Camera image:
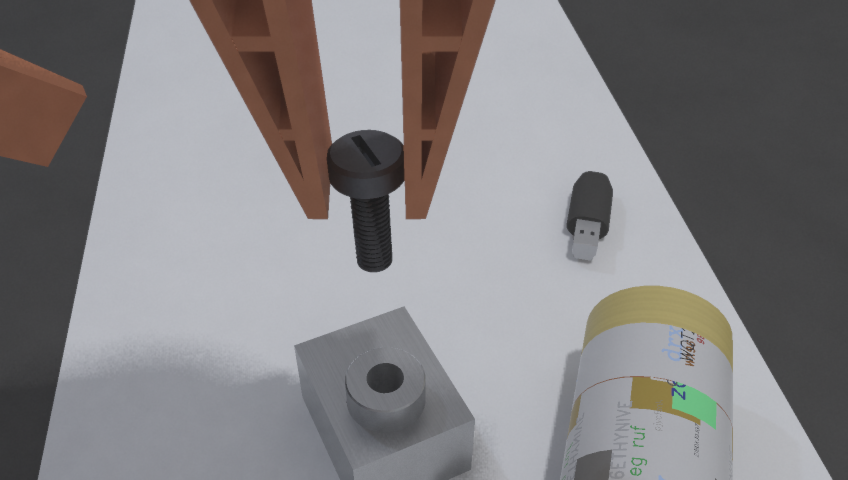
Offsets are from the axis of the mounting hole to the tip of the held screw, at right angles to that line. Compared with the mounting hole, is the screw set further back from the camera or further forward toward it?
Further back

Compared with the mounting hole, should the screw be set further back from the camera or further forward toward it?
Further forward

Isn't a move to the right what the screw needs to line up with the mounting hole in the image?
Yes

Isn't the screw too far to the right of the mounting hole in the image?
No
